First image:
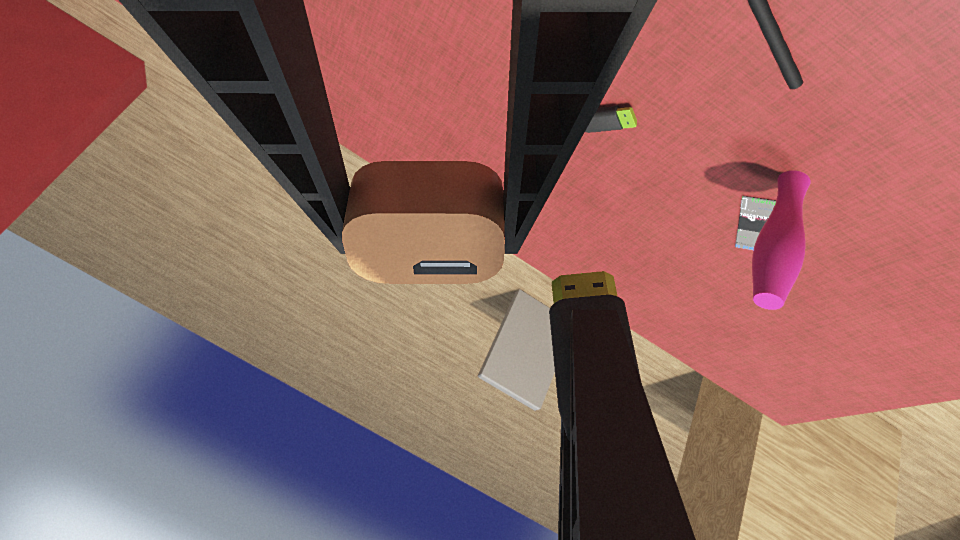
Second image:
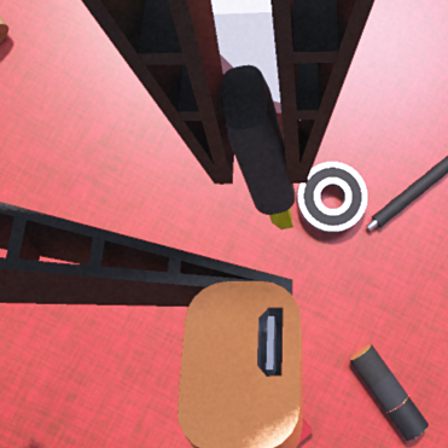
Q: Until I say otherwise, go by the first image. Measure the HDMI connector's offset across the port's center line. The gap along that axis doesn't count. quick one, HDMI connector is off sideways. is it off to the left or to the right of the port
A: to the right

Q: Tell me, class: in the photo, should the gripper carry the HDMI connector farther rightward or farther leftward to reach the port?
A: It should carry it farther leftward.

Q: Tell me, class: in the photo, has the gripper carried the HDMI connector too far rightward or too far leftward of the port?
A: It has carried it too far rightward.

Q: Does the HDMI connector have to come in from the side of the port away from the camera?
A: Yes

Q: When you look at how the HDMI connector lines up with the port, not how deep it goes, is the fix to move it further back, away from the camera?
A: No

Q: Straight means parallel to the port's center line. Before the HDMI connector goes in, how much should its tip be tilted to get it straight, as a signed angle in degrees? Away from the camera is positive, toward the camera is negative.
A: -6°

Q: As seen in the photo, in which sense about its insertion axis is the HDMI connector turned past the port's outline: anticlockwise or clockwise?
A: anticlockwise

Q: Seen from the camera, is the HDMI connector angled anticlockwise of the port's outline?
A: Yes

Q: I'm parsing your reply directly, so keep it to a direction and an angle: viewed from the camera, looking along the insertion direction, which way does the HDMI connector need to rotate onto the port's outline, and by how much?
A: clockwise 8°
